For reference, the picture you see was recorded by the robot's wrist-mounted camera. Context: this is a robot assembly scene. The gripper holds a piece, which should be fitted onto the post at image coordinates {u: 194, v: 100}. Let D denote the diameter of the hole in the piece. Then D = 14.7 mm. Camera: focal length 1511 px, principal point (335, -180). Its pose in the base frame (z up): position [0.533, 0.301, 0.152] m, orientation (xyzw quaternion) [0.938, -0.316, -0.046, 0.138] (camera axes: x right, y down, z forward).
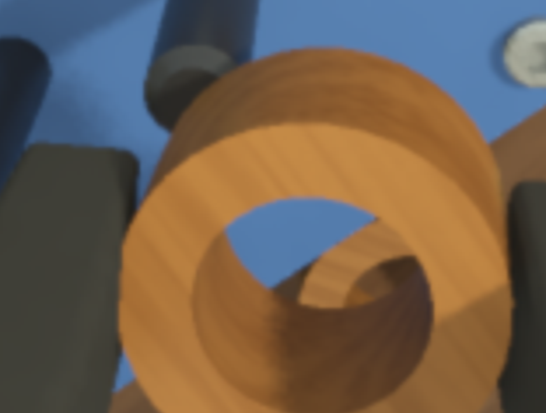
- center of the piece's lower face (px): (328, 210)
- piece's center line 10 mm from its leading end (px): (315, 286)
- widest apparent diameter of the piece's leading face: 351 px
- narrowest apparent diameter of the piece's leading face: 319 px
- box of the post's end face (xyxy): [157, 67, 230, 133]
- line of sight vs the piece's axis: 28°
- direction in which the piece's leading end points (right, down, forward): [0.08, -0.22, 0.97]
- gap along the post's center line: 2.4 mm
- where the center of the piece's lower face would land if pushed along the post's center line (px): (328, 192)
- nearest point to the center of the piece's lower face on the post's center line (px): (191, 117)

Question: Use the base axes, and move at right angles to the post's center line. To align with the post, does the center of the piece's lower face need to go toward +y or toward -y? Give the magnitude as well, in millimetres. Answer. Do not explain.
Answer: +y, 11.2 mm

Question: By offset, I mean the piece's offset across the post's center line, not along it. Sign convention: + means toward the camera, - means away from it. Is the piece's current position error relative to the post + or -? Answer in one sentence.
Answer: The error is -.

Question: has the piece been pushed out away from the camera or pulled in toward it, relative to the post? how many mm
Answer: pushed out away from the camera, 6.1 mm

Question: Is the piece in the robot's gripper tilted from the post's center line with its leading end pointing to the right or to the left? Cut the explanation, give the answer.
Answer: right

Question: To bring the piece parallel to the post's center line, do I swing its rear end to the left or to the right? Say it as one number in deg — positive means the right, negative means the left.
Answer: 5

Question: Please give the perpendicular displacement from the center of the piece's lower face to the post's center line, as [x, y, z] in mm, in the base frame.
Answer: [-3.1, 11.2, 0.0]

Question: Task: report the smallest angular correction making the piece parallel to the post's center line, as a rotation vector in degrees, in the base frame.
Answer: [6, 1, 0]
